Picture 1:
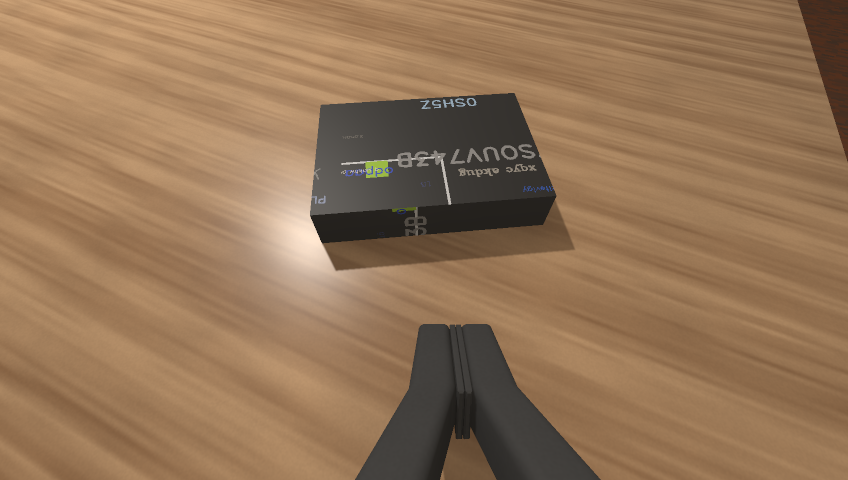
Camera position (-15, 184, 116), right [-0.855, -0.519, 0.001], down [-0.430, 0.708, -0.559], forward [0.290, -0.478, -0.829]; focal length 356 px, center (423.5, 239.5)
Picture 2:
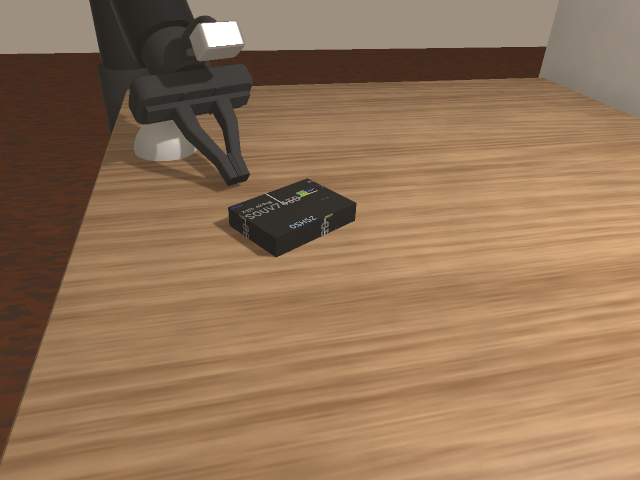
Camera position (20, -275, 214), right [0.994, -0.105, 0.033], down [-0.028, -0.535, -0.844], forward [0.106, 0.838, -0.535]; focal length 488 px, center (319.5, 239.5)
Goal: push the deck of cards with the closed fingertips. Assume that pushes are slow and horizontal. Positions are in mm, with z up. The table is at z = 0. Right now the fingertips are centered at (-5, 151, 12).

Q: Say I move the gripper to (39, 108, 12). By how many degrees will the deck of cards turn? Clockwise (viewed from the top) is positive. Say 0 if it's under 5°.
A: 9
